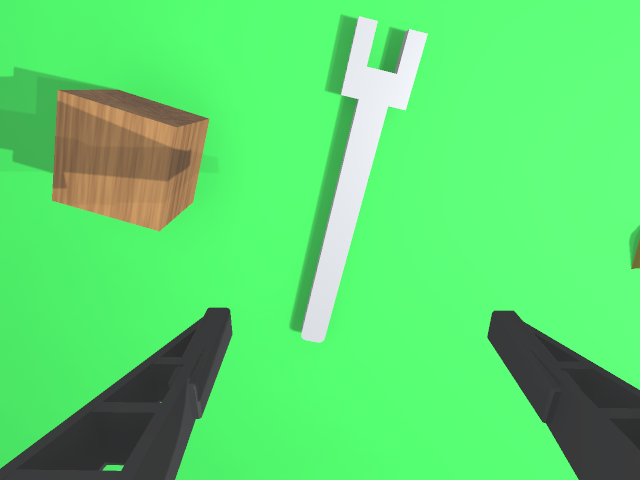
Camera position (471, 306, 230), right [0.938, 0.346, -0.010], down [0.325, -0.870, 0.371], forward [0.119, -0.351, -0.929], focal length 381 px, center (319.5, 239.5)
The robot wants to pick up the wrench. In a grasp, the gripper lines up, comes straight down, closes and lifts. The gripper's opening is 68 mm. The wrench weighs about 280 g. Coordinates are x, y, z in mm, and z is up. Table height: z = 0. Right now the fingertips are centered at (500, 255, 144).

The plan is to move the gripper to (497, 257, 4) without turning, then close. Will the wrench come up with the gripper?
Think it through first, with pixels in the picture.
Open fingertips: (279, 184) and (392, 185)
Their height above the table: 4 mm
Way in: clear.
The fingers overlap it by 6 mm from their tips.
Width at the pads: 17 mm
Once gripped, the pads press on it about 10° from head-on.
Weight: about 280 g
Center of mass: (349, 191), 4 mm horizontally from the middle of where it's gripped
The pads can hold that.
Answer: Yes.
